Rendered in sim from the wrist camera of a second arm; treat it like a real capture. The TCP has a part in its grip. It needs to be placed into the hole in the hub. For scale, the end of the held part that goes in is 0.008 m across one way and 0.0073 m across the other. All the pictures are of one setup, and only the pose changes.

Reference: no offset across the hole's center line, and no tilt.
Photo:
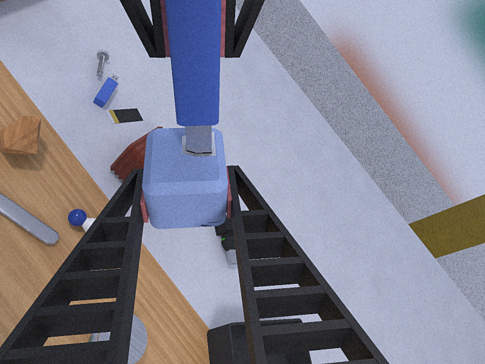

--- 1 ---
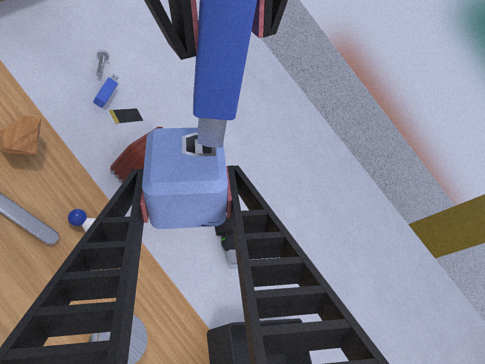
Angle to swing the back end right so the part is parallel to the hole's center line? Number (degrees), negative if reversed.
-5.5

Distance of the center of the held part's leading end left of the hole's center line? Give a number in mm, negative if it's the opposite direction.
-3.4

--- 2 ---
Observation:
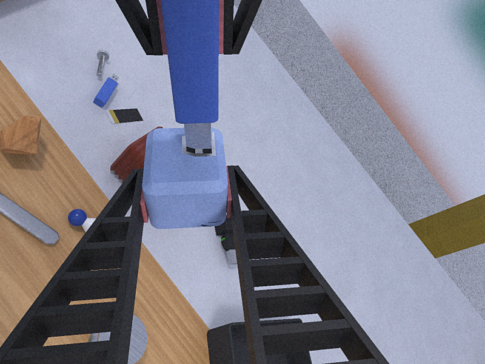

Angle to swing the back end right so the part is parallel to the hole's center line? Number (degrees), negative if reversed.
+0.8

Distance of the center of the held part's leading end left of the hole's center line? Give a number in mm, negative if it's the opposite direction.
0.0

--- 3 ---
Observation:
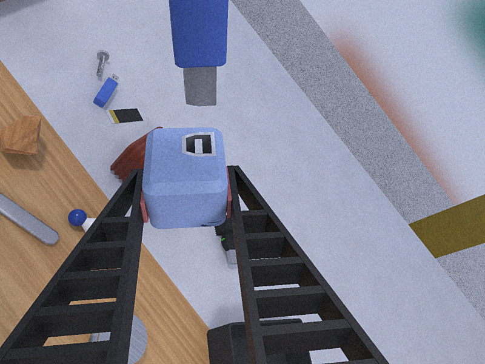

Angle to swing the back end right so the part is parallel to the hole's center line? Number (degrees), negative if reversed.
0.0

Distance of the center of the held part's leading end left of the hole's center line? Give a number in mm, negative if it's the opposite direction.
-0.8

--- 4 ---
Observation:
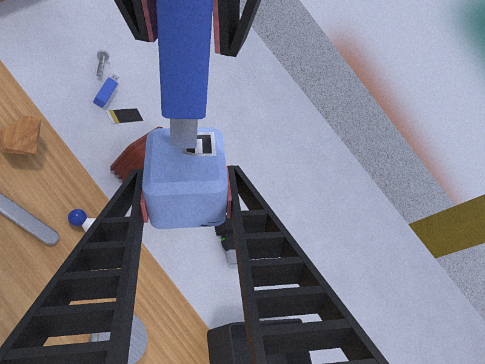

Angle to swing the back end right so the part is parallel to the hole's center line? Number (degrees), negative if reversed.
-3.9

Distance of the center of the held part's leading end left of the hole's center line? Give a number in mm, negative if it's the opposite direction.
+4.4
